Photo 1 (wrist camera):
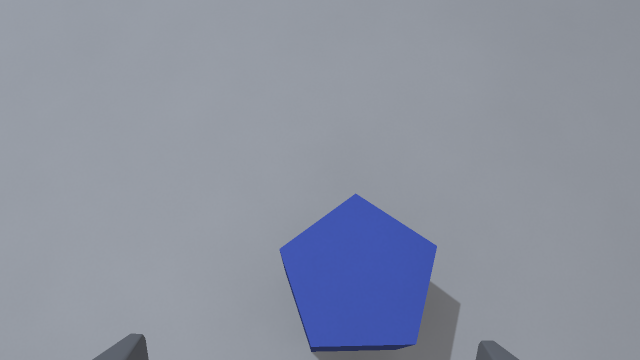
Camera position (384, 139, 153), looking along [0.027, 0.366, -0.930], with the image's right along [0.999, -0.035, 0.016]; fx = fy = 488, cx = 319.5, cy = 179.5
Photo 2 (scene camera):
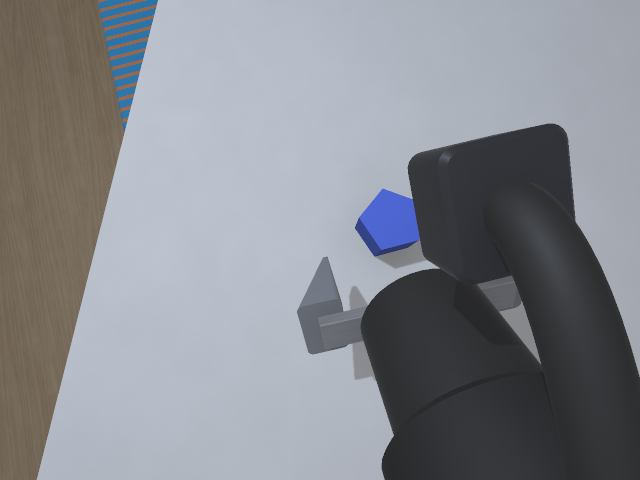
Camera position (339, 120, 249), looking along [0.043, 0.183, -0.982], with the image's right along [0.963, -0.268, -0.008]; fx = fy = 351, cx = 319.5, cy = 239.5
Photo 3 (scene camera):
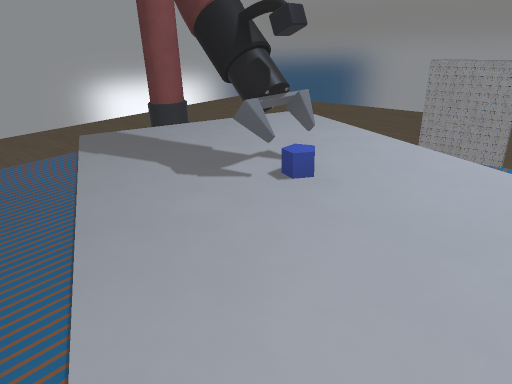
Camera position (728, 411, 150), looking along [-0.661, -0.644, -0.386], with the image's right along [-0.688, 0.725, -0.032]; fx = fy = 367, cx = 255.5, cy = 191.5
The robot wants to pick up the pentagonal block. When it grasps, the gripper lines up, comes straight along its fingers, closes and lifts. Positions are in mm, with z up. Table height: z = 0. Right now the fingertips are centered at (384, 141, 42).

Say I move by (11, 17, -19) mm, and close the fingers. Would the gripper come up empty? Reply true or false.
false
